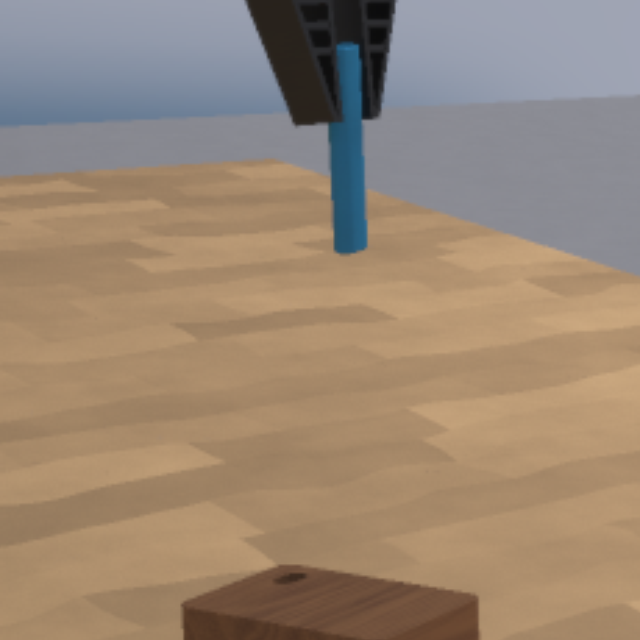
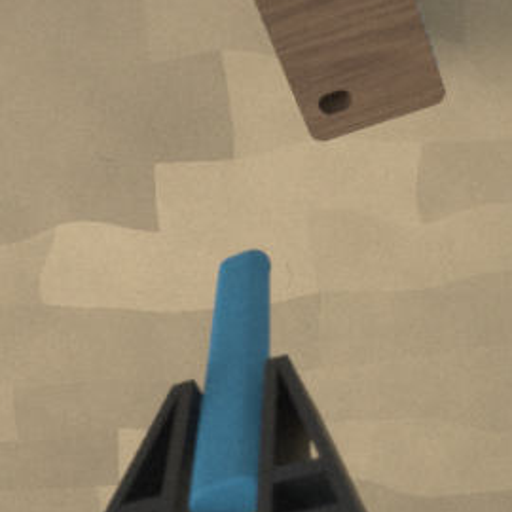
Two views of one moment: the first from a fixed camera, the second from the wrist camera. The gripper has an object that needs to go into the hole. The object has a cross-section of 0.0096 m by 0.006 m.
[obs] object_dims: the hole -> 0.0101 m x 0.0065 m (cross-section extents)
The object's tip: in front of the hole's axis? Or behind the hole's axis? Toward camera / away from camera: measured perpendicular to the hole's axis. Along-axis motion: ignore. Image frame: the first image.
Behind

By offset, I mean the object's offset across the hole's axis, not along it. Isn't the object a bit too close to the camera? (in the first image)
No
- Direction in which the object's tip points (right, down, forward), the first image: [-0.01, 0.96, 0.28]
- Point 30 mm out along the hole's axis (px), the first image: [283, 465]
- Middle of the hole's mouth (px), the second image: [335, 102]
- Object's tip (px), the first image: [351, 250]
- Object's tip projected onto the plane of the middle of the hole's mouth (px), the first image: [366, 568]
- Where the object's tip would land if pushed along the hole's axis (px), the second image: [267, 82]

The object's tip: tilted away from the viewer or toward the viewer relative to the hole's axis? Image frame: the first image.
Away
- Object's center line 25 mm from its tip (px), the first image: [346, 153]
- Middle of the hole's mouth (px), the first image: [289, 578]
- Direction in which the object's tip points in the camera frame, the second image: [-0.04, -0.31, 0.95]
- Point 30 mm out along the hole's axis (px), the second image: [339, 152]
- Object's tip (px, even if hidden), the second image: [244, 266]
